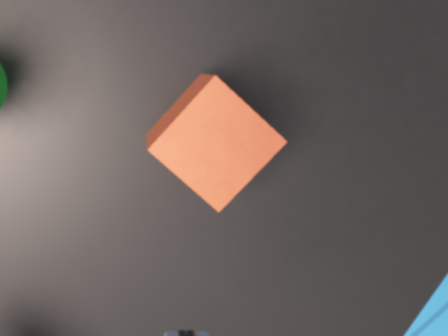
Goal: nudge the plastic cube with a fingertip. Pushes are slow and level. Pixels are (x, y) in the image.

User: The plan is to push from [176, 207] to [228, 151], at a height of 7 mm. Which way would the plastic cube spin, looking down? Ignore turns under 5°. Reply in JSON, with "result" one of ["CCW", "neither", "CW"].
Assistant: {"result": "CCW"}
